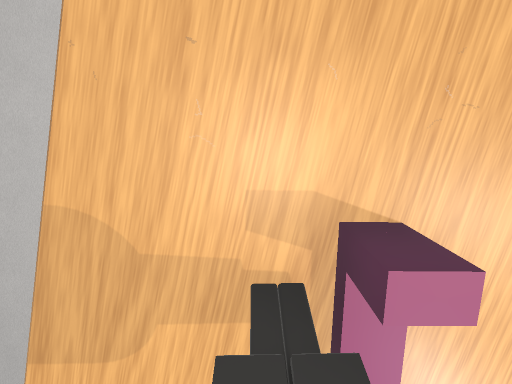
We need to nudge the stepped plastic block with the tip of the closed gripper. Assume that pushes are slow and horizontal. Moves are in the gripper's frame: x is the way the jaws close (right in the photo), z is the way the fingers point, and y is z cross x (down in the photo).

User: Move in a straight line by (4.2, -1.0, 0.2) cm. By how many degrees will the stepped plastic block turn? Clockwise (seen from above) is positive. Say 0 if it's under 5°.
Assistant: 0
